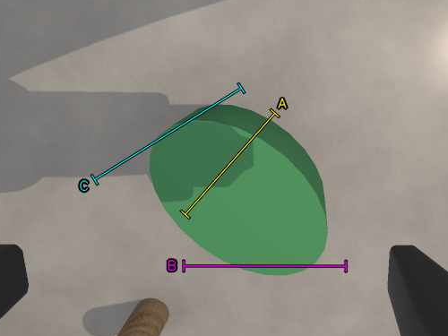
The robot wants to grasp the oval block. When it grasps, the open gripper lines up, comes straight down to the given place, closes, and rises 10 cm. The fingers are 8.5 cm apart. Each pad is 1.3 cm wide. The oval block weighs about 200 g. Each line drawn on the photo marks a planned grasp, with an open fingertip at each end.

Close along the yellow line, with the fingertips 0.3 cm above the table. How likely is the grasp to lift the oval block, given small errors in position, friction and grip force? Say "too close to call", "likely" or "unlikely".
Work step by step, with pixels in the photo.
Open fingertips: (185, 214) and (274, 113)
Way in: clear.
The fingers overlap it by 4.1 cm from their tips.
Width at the pads: 6.4 cm
Once gripped, the pads press on it about 5° from head-on.
Weight: about 200 g
Center of mass: (247, 185), 1.4 cm horizontally from the middle of where it's gripped
The pads can hold that.
Answer: likely
